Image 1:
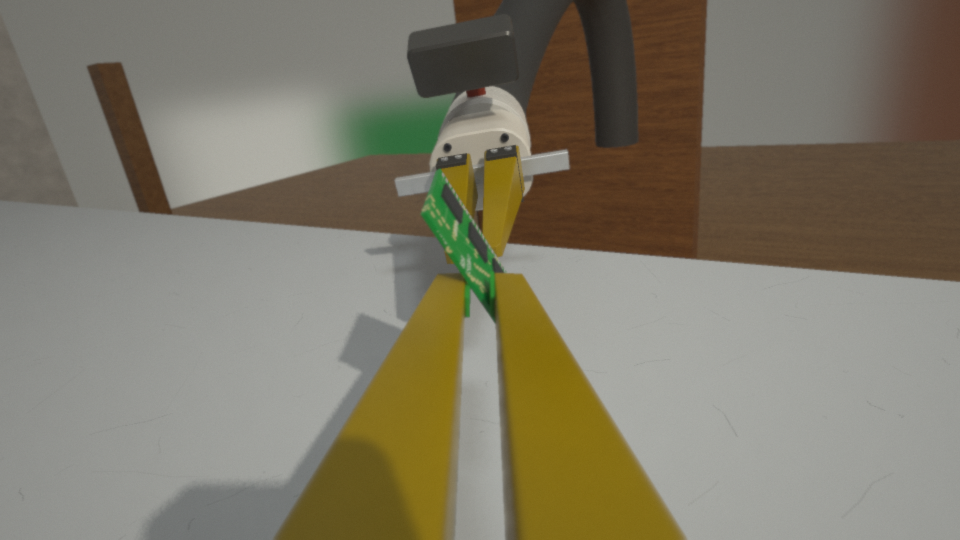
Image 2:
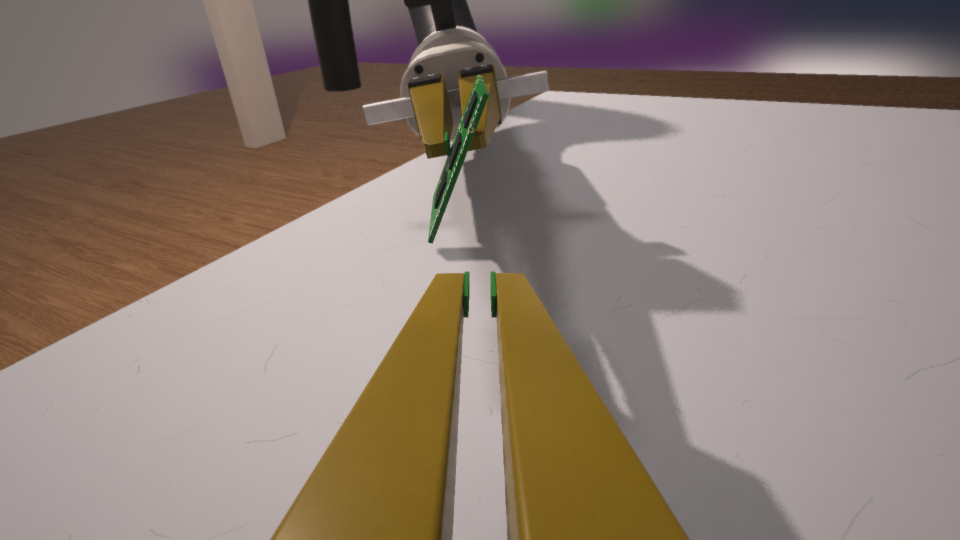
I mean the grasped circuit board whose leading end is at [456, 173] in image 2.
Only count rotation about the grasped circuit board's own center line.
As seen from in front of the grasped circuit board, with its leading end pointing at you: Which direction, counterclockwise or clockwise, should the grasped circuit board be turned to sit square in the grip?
counterclockwise
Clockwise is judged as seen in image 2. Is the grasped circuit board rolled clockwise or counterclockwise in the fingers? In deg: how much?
31 deg clockwise
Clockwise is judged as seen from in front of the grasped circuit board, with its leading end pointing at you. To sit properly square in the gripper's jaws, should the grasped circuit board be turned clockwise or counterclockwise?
counterclockwise
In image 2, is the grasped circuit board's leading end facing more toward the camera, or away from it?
toward
